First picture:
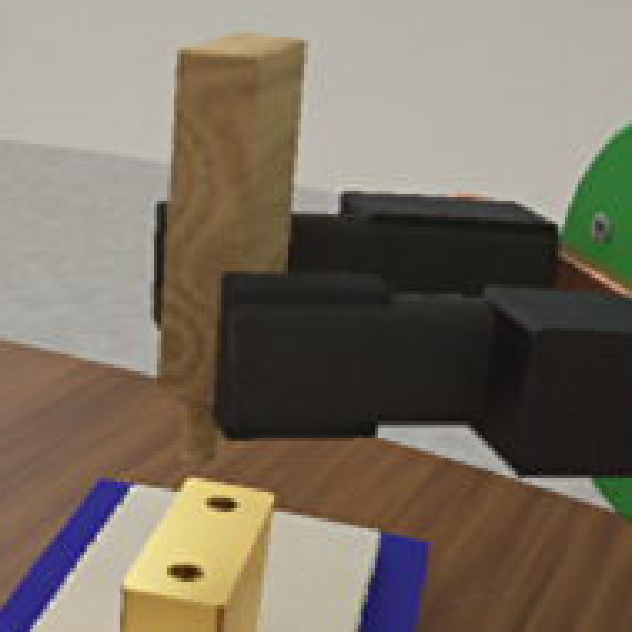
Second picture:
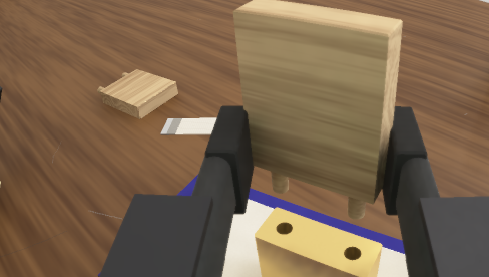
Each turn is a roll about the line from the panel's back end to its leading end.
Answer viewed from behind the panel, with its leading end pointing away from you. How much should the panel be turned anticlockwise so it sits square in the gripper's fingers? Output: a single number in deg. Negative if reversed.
25.9
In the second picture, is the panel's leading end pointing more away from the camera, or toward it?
away
